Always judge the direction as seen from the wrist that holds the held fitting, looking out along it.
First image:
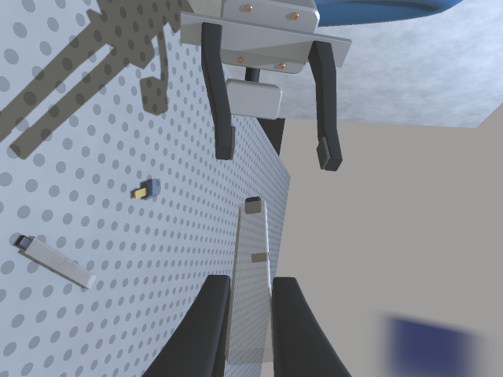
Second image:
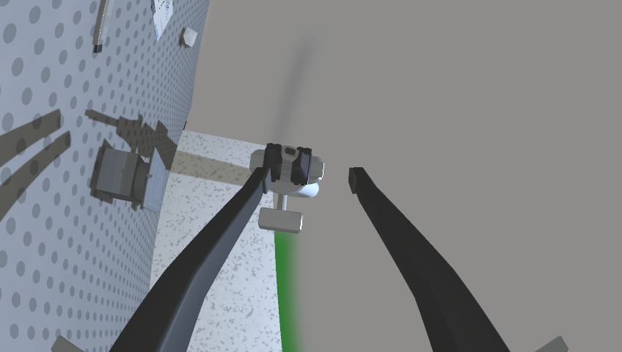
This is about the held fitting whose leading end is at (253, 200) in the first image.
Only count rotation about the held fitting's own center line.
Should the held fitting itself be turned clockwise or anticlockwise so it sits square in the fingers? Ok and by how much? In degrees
10° clockwise

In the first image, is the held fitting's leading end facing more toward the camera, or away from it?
away
